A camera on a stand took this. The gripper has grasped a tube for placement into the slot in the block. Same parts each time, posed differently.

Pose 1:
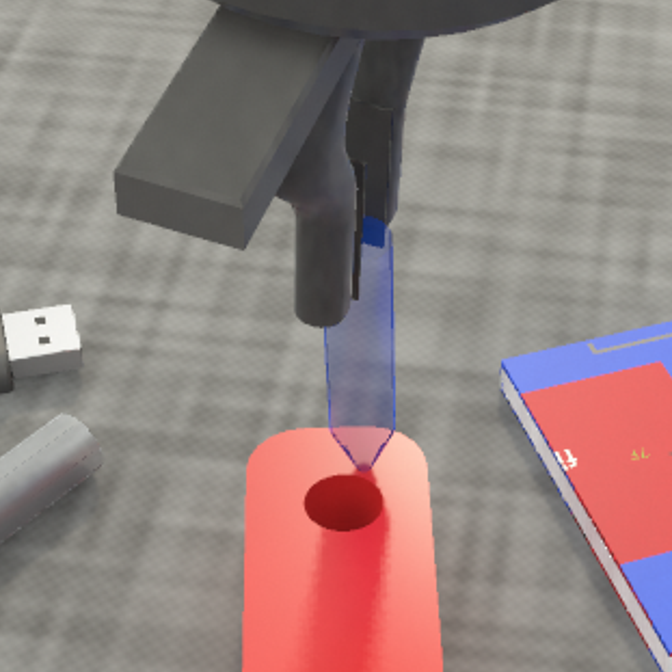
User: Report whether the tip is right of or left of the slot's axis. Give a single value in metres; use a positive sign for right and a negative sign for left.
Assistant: 0.0030

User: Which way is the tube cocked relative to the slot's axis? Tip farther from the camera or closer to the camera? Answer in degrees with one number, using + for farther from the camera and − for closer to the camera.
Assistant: 3

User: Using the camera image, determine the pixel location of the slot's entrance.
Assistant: [343, 502]

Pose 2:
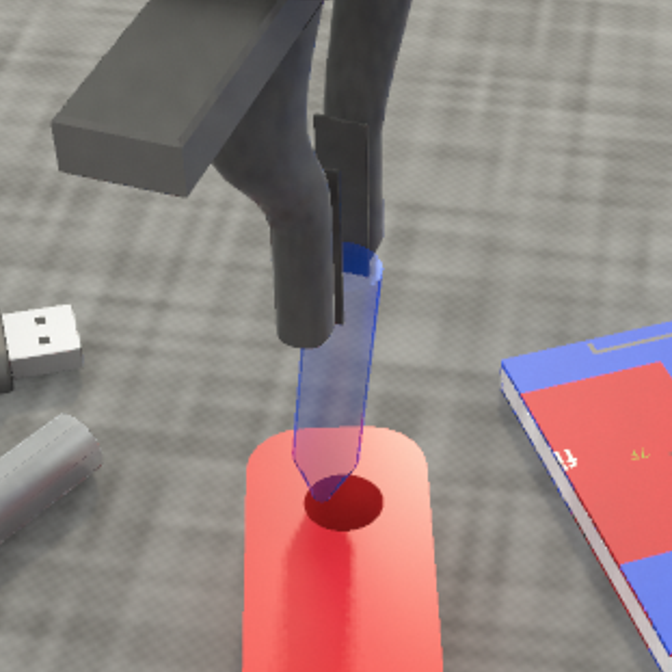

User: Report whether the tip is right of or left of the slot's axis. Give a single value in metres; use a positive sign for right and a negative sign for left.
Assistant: -0.0031

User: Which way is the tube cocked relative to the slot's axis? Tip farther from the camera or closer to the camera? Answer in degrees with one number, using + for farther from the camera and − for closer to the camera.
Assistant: 2

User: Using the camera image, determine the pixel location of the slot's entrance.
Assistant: [343, 502]

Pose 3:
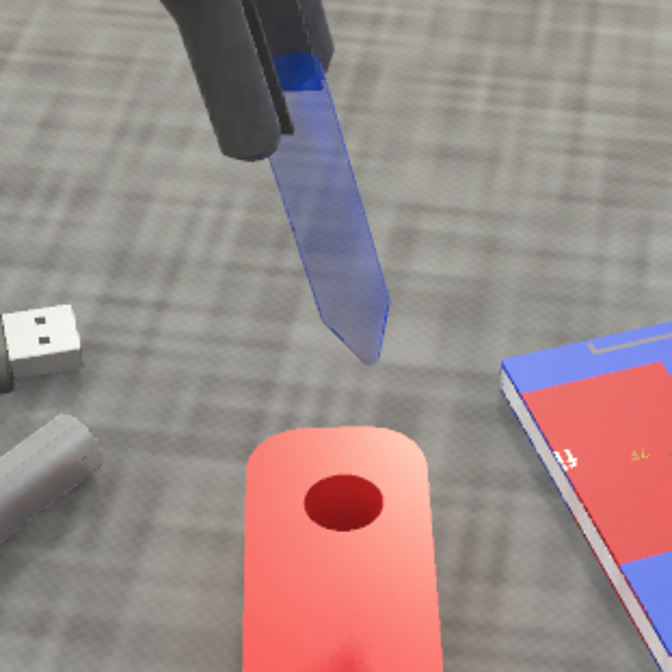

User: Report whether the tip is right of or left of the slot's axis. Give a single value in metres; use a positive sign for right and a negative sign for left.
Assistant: 0.0042

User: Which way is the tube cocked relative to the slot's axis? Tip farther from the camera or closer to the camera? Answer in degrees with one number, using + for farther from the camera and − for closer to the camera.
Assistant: -5

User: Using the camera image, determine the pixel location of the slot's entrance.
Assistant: [343, 502]

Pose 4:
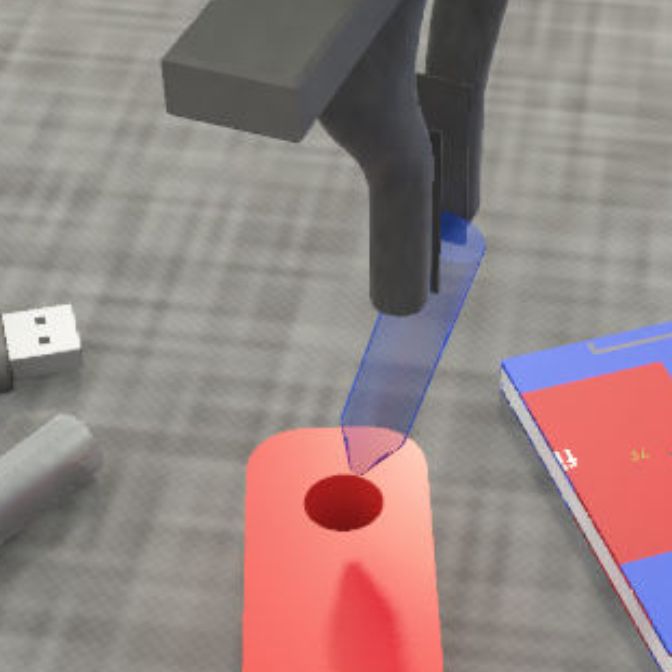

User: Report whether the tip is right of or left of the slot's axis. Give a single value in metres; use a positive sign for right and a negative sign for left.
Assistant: 0.0020

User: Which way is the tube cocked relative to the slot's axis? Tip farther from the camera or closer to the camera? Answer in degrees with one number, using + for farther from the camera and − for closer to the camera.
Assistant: 2

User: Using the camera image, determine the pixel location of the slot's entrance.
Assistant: [343, 502]
